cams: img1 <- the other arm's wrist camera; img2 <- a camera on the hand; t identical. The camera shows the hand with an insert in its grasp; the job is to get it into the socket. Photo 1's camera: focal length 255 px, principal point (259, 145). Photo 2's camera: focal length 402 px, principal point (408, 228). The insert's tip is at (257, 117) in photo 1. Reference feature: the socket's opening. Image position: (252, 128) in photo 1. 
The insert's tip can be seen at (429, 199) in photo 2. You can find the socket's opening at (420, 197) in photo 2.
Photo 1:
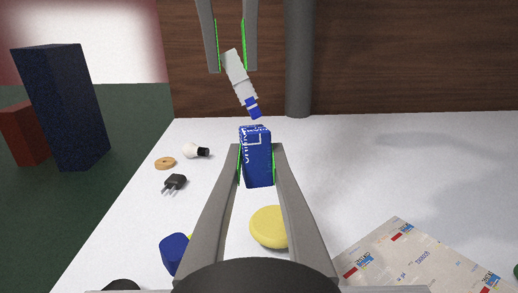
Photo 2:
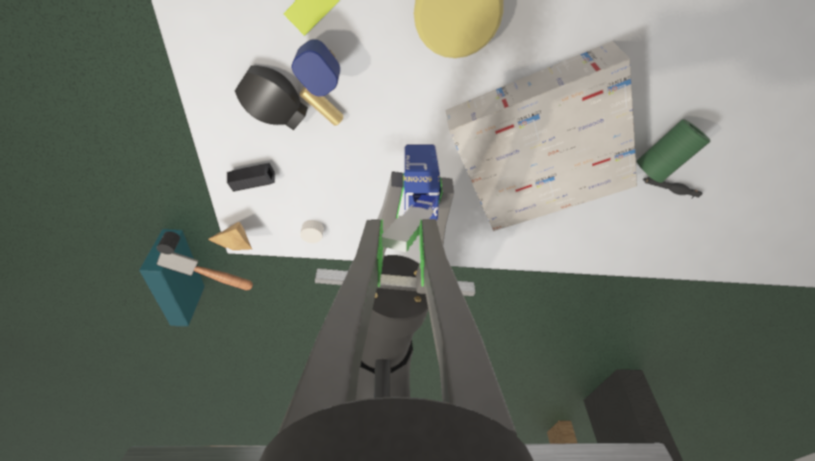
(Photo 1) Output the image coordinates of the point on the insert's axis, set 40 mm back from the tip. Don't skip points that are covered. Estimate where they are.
(232, 64)
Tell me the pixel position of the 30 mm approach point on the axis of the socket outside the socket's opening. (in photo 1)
(249, 84)
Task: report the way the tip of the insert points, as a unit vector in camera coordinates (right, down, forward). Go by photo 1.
[0.43, 0.88, 0.22]
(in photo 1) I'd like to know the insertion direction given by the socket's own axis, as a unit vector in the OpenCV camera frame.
[0.06, 0.97, 0.23]
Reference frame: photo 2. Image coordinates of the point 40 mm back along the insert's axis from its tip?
(401, 234)
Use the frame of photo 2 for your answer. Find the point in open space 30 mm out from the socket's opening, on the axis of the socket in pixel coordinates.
(422, 226)
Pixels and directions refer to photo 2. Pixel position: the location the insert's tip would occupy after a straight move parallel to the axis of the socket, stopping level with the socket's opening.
(428, 193)
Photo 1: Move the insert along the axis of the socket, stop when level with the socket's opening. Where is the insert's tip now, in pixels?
(258, 127)
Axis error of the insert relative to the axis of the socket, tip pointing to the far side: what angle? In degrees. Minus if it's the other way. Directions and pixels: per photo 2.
5
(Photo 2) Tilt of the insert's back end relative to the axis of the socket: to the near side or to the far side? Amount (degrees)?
near side, 5°
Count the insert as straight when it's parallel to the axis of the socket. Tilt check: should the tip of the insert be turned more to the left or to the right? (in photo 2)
left
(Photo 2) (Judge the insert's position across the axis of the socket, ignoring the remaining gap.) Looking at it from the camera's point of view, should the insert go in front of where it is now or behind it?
behind
